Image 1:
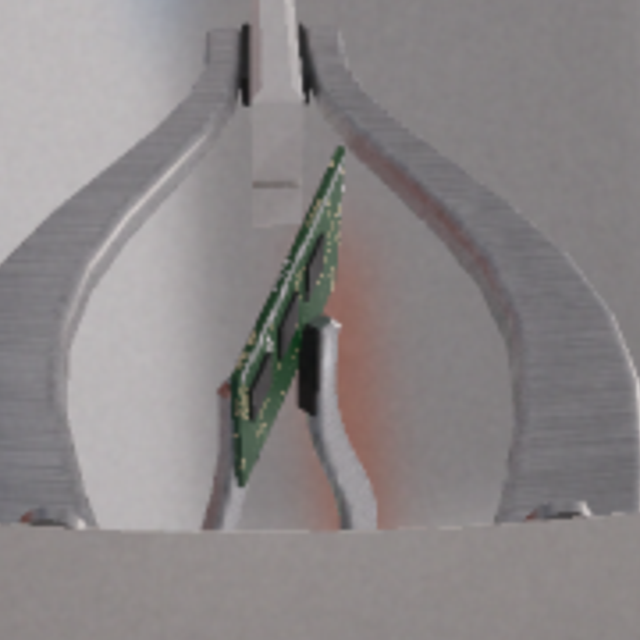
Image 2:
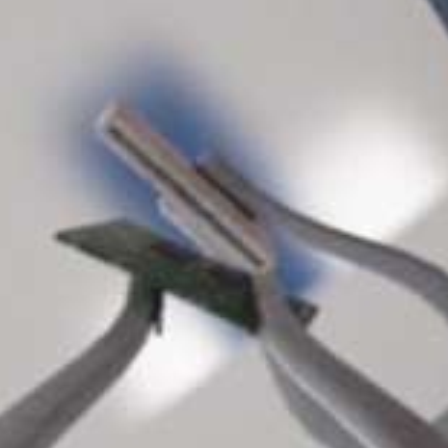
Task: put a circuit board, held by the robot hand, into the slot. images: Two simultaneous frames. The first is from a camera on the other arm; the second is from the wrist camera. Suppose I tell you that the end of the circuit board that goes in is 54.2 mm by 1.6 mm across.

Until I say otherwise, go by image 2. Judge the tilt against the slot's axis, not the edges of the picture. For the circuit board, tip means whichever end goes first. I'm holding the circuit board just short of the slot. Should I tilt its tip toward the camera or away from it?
Toward the camera.
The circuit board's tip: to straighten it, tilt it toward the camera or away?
Toward, by 13.6°.
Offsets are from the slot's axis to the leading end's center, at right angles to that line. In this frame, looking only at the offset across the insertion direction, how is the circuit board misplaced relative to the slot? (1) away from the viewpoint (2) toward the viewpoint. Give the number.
1
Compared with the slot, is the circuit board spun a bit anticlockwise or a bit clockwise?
anticlockwise
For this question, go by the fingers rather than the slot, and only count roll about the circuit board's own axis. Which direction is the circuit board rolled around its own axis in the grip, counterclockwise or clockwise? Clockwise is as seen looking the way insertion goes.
clockwise
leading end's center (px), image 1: [292, 254]
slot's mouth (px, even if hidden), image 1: [273, 131]
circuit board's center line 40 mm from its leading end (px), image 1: [289, 363]
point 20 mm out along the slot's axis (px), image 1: [272, 222]
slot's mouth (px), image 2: [188, 197]
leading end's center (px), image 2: [220, 263]
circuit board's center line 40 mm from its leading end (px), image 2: [180, 286]
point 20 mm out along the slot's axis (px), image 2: [188, 219]
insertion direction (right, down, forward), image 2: [0.09, -0.34, 0.94]
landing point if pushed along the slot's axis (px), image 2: [218, 241]
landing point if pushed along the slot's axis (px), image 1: [294, 172]
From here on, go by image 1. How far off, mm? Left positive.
-3.7 mm
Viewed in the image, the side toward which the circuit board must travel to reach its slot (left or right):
Left
